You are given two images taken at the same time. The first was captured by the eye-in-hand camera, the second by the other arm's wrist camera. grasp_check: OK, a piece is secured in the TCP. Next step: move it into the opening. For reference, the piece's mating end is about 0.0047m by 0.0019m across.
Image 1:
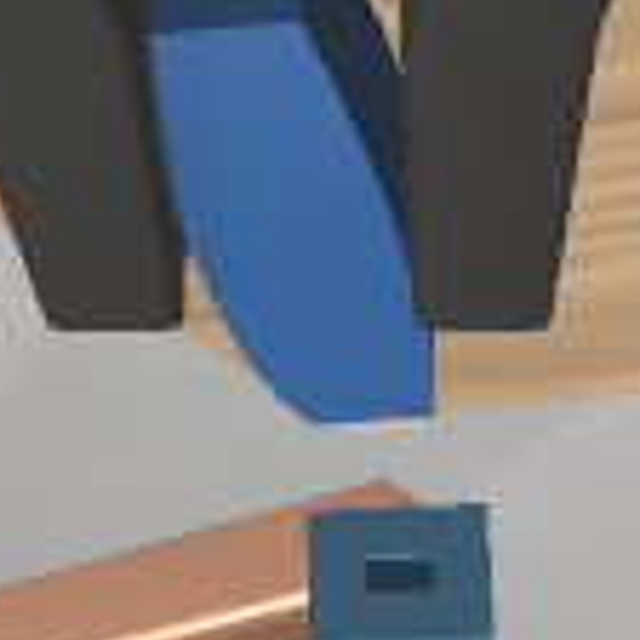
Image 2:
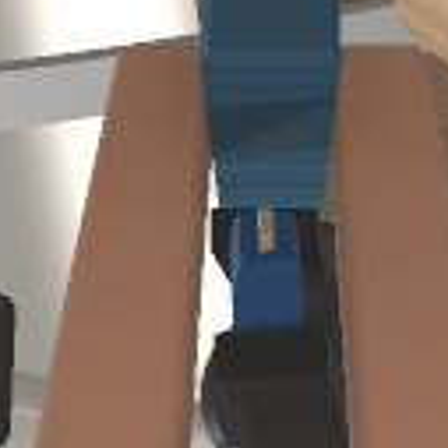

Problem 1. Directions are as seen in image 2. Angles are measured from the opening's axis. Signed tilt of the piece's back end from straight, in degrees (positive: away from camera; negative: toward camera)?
-8°
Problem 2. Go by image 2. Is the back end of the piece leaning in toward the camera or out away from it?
toward
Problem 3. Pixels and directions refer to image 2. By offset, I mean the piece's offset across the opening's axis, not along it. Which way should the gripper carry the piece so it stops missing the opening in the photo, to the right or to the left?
It should carry it to the right.
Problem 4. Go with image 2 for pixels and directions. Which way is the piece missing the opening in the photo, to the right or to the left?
It's missing it to the left.
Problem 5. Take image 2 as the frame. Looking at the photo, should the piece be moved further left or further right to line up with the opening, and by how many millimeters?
Further right, 0.6 mm
